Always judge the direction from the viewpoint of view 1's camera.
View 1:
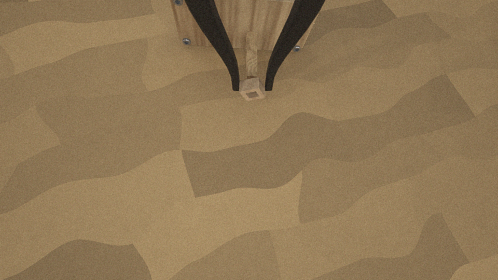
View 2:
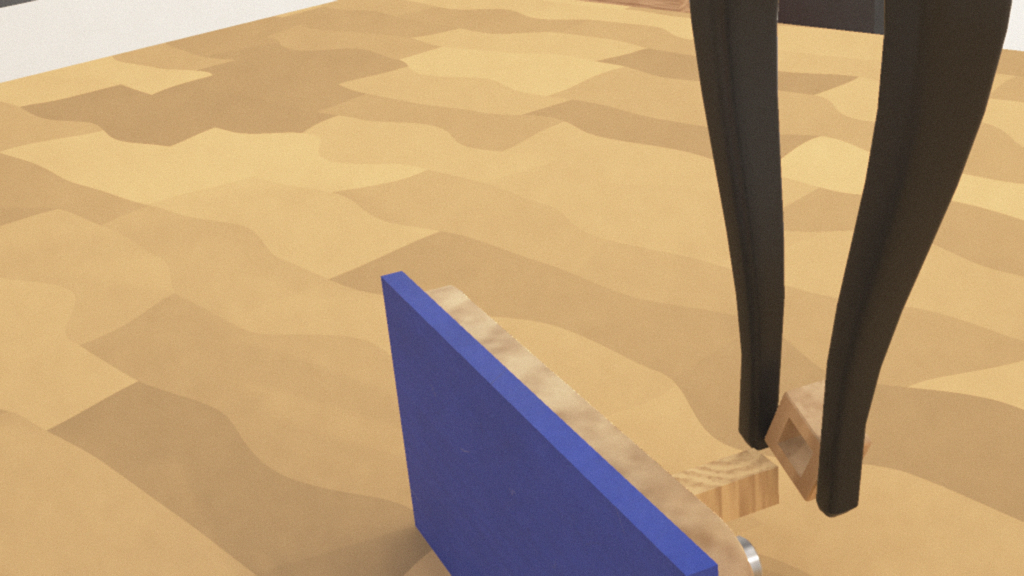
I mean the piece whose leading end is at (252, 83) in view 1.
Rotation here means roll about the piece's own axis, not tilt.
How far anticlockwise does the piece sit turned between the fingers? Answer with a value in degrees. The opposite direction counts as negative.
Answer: +22
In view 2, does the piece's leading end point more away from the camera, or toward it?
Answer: Toward
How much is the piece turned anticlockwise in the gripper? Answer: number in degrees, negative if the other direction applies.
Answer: +22
